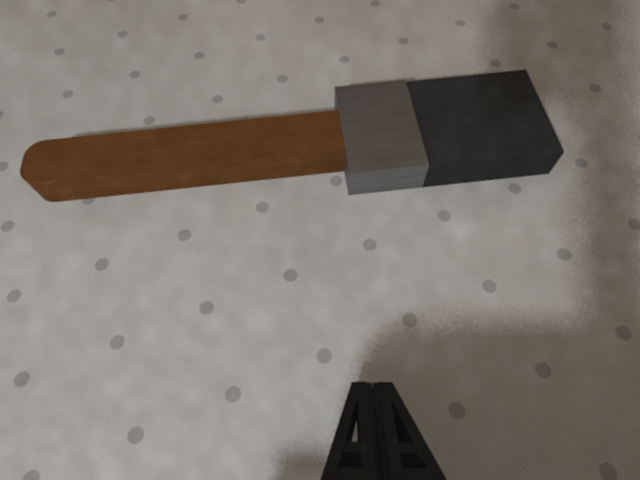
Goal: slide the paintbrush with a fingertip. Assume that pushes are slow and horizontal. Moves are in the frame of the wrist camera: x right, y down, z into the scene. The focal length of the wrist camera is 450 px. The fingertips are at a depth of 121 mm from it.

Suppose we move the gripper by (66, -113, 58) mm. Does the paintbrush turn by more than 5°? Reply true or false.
true

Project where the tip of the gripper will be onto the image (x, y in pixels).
(519, 57)

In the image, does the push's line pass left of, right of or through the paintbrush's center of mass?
Right of it
